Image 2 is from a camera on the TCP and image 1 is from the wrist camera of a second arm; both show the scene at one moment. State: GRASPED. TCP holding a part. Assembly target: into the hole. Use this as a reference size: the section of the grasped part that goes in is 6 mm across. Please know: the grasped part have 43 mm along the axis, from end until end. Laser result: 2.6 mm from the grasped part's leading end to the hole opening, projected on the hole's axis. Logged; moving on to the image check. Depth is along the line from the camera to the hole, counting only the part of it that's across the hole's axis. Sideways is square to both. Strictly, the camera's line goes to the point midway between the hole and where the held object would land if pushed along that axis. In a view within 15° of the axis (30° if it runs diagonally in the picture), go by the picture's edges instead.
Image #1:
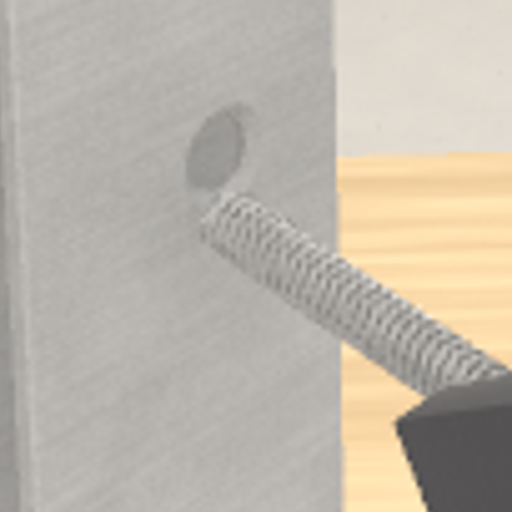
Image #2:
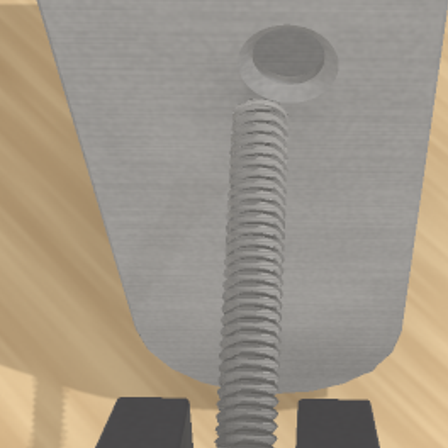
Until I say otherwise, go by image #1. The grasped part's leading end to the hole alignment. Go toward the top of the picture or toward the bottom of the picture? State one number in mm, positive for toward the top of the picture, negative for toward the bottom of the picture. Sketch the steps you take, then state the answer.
Tip at (223, 217), hole at (225, 156)
Gap along the axis ≈ 2.6 mm
Pushed straight in, it lands at (203, 208)
Its miss has a component of 56.0 px toward the bottom of the picture
Scale that way ≈ 11.4 px/mm
Offset = 56.0 / 11.4 = 4.9 mm
=> 4.9

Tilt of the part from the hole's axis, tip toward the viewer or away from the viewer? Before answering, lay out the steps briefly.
If it were straight, the part would be seen about 50° from end-on
It's seen about 55° from end-on
Its tail end leans 55 - 50 = 5° away from the viewer, so its tip points toward the viewer
=> toward

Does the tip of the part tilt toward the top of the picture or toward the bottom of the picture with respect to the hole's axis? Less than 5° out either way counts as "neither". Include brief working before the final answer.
Tip at (223, 217)
20 mm back along its center line: (380, 324)
If it were straight, that would be at (384, 290)
The difference has a component of 33.6 px toward the bottom of the picture
At about 12.24 px/mm, that's 33.6 / 12.24 = 2.7 mm
Its tail end leans asin(2.7 / 20) = 8° that way, so its tip points toward the top of the picture
=> up
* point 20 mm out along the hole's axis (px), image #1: (384, 224)
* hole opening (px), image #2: (288, 65)
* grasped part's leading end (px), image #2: (260, 114)
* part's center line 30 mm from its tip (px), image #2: (248, 391)
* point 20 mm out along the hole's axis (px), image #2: (283, 229)
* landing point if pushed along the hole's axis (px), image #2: (261, 95)

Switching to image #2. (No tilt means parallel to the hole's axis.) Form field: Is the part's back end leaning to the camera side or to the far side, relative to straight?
The back end leans 9° to the far side.

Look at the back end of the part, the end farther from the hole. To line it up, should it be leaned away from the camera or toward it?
Toward it
